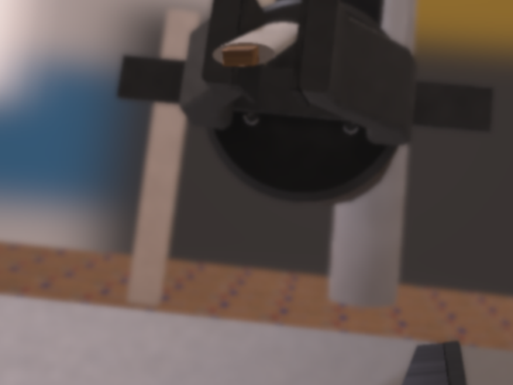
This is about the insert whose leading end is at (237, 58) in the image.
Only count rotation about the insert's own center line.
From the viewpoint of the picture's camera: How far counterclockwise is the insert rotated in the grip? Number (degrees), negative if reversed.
7
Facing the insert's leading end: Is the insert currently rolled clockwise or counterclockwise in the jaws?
counterclockwise
